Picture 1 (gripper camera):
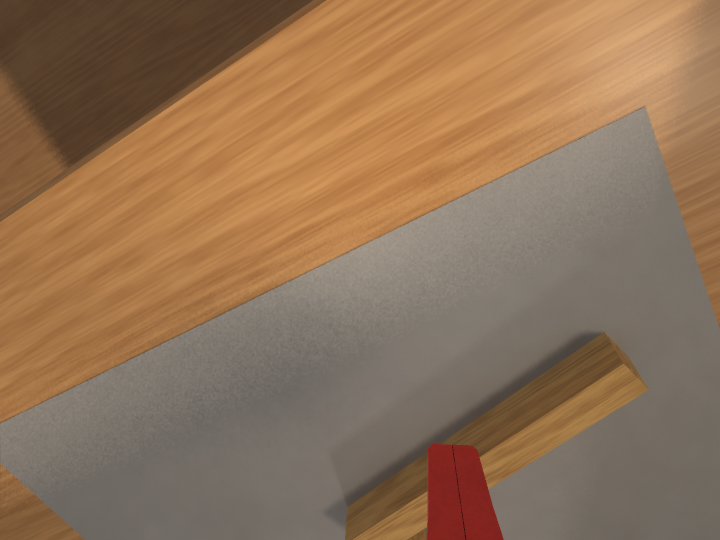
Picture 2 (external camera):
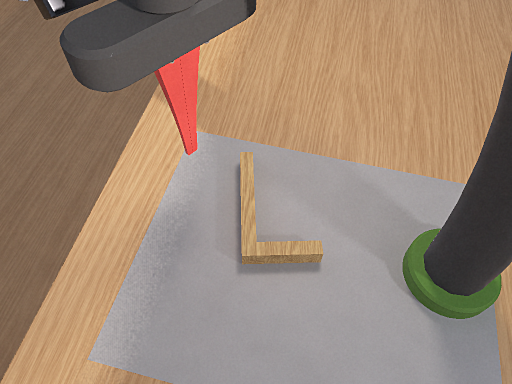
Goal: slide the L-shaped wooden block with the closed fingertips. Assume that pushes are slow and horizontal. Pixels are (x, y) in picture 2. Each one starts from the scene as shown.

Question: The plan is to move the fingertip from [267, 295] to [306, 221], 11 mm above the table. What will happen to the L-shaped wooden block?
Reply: It slides, and turns counterclockwise by about 30° (seen from above).

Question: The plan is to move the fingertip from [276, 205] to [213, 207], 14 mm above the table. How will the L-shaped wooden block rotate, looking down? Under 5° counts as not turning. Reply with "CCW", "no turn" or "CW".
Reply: CCW

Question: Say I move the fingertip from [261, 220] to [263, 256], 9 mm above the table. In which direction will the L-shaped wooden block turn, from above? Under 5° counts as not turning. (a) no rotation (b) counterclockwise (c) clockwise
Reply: a

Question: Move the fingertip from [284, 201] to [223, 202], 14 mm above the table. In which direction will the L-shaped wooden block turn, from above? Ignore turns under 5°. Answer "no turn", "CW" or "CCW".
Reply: CCW

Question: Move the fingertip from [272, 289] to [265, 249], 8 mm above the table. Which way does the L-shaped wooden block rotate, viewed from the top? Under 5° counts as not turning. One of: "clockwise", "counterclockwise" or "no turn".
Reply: no turn

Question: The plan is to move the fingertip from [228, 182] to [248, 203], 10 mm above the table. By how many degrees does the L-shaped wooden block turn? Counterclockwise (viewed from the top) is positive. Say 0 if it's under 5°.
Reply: -9

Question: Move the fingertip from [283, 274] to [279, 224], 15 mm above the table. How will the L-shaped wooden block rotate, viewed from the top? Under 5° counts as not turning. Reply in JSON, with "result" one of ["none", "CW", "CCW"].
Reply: {"result": "CCW"}

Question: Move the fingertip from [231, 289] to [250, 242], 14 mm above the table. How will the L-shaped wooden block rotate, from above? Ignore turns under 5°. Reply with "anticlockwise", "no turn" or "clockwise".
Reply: no turn

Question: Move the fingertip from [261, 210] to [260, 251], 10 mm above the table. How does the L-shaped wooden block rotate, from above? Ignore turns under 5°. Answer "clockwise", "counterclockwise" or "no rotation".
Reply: no rotation

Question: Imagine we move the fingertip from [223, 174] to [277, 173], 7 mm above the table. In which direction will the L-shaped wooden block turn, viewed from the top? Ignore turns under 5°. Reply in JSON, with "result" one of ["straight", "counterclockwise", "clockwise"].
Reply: {"result": "clockwise"}

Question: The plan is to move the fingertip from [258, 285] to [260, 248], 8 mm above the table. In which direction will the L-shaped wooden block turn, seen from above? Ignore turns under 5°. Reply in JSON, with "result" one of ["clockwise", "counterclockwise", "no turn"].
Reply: {"result": "no turn"}
